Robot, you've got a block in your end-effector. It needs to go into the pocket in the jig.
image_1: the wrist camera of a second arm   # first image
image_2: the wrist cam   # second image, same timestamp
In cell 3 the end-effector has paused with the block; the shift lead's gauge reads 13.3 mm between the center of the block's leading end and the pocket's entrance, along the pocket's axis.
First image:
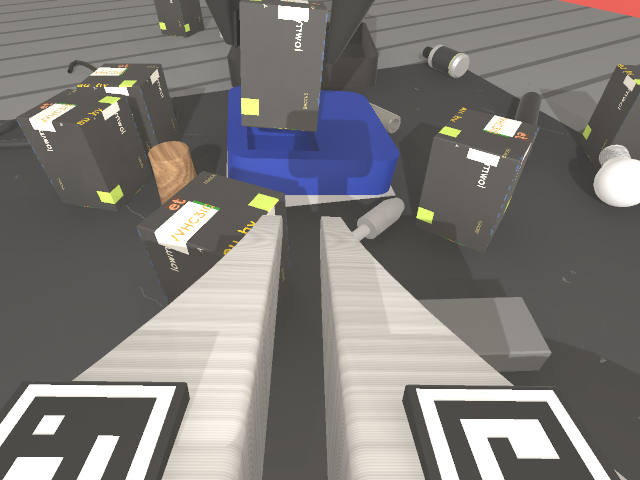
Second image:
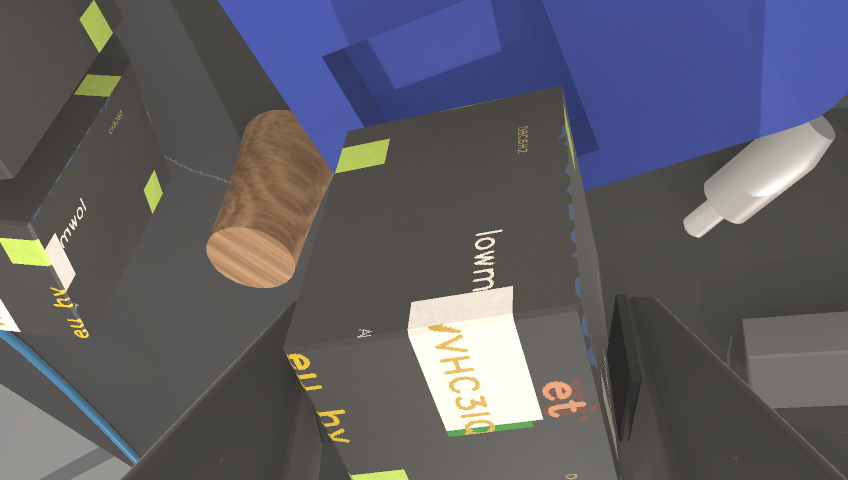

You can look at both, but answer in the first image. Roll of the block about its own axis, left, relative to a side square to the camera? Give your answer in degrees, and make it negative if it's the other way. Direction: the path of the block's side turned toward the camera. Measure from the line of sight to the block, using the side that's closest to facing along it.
2

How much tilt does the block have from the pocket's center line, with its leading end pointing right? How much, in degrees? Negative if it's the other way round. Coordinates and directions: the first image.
1

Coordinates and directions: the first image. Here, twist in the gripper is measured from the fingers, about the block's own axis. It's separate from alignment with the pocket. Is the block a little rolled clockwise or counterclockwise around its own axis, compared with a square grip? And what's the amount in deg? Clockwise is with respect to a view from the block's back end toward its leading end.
13 degrees counterclockwise

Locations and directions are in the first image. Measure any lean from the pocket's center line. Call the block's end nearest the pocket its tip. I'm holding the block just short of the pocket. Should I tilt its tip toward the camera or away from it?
Away from the camera.

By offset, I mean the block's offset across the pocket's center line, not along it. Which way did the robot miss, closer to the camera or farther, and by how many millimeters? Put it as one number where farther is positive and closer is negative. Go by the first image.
-9.4 mm

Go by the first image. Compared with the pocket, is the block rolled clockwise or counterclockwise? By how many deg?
8 degrees clockwise

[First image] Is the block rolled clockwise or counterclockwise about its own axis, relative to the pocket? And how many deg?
8 degrees clockwise
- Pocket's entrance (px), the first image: (281,133)
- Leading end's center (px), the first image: (280,117)
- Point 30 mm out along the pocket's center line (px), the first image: (284,77)
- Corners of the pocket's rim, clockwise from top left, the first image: (246,116), (309,119), (319,151), (247,149)
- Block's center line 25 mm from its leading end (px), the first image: (283,64)
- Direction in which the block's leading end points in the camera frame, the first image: [-0.09, 0.83, 0.55]
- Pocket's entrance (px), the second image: (466,104)
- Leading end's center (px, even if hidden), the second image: (478,195)
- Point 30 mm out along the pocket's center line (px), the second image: (467,223)
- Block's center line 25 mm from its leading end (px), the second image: (472,293)
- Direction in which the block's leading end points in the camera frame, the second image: [0.08, -0.61, 0.79]
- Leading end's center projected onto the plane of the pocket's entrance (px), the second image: (476,147)
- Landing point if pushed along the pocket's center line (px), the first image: (279,141)

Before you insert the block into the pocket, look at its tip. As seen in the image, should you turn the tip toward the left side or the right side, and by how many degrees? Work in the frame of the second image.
The left side, 3 degrees
